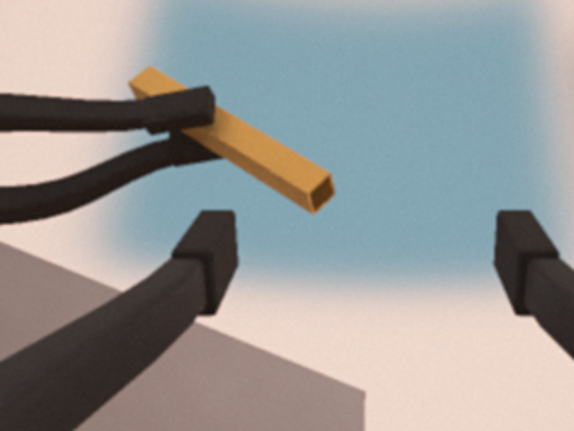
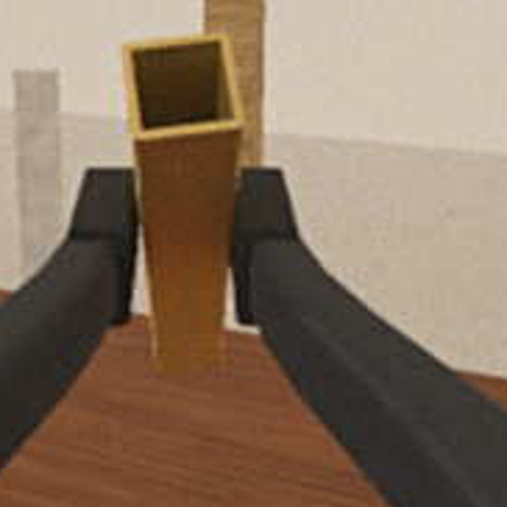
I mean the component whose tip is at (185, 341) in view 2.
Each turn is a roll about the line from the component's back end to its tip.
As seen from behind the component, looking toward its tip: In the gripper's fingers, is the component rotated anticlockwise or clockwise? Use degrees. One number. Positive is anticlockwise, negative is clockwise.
8
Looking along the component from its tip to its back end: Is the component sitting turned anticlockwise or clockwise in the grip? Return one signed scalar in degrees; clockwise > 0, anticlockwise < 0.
8
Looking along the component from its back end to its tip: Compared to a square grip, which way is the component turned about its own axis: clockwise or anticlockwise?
anticlockwise
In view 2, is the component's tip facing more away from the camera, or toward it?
away
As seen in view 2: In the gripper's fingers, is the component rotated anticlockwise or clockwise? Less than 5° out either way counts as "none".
anticlockwise
